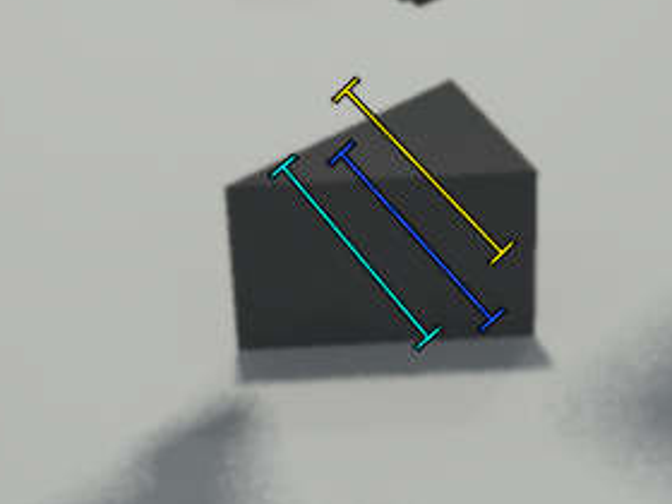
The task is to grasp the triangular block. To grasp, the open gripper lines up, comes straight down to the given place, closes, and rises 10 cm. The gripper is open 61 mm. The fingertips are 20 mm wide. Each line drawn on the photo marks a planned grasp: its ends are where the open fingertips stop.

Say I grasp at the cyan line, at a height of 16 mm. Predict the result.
It's held firmly, and lifts cleanly.
